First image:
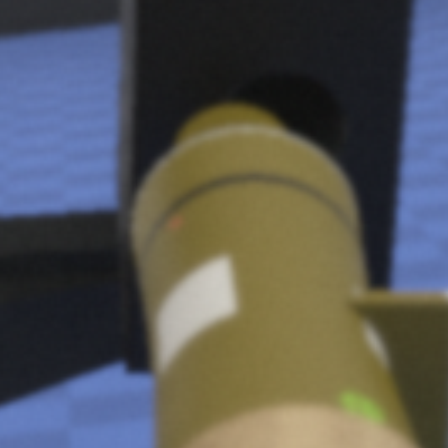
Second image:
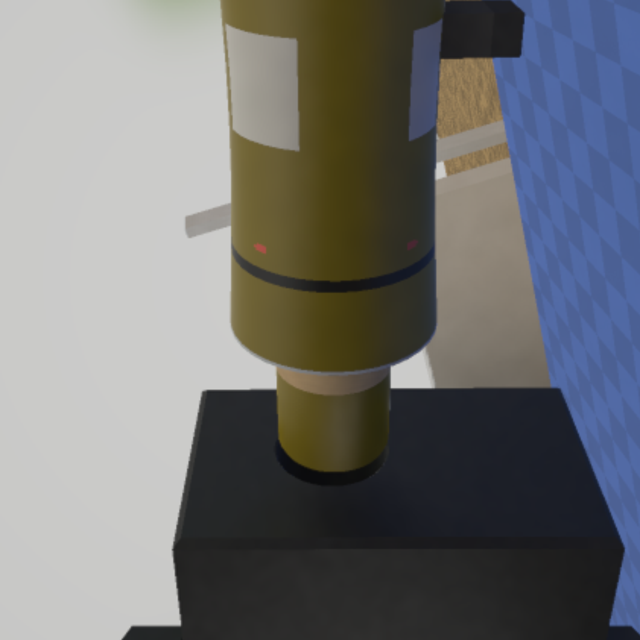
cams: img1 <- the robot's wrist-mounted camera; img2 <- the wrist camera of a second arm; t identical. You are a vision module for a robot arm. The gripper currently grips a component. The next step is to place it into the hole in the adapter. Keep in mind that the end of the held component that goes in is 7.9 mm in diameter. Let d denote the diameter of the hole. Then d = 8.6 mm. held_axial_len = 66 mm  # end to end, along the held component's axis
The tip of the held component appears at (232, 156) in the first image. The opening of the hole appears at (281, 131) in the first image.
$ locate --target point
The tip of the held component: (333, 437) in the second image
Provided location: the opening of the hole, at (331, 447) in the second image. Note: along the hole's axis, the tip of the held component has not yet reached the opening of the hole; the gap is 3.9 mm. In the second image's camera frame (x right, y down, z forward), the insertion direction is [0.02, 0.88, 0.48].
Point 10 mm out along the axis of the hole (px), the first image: (297, 199)
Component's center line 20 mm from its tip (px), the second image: (332, 179)
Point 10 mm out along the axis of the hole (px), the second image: (331, 338)
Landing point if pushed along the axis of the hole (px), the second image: (333, 478)
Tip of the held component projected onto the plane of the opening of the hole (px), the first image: (228, 132)
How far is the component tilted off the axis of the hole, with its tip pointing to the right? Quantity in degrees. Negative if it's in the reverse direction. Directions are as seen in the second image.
0
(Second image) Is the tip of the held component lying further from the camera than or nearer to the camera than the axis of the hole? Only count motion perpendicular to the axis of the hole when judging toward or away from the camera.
Nearer
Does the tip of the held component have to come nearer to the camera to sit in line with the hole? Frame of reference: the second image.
No
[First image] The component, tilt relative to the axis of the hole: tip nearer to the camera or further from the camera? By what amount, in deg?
0°
